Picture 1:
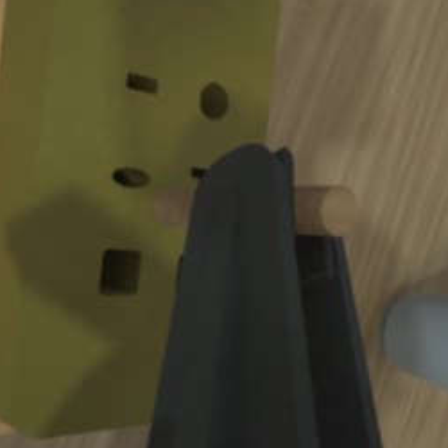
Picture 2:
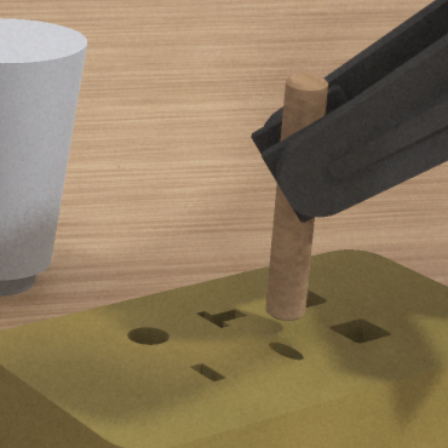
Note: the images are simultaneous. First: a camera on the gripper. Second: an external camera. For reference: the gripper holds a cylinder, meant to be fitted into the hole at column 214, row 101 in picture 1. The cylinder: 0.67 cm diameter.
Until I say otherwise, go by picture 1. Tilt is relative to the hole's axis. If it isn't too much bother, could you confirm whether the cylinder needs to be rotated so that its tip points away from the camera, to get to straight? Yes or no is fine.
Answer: No
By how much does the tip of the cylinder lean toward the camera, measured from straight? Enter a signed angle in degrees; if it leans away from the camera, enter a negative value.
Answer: -5°
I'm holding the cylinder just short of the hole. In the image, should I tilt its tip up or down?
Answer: Up
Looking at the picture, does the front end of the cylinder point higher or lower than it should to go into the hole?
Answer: lower
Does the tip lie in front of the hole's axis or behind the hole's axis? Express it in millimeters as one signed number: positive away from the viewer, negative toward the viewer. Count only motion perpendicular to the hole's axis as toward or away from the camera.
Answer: -13
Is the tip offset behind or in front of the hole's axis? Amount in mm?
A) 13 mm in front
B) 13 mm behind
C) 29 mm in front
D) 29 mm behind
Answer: A
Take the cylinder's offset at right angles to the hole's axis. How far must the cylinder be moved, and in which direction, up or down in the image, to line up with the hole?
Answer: 19 mm up
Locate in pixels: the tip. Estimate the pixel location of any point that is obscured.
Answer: (168, 207)
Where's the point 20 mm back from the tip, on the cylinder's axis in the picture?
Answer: (238, 208)
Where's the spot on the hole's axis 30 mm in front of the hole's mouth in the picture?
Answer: (336, 96)
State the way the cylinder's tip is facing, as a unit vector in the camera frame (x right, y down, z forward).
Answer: [-0.64, -0.02, 0.77]
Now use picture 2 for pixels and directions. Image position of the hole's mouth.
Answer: (148, 336)
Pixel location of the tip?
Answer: (285, 312)
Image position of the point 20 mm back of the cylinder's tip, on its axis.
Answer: (295, 206)
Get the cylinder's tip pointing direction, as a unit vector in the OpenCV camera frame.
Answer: [-0.02, 0.90, 0.43]
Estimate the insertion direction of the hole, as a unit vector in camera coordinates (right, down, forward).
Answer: [-0.02, 0.94, 0.34]
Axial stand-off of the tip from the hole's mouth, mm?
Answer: 4 mm
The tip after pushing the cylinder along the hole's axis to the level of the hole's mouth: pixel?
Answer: (283, 333)
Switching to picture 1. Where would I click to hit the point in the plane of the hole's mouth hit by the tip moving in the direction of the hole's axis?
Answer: (155, 205)
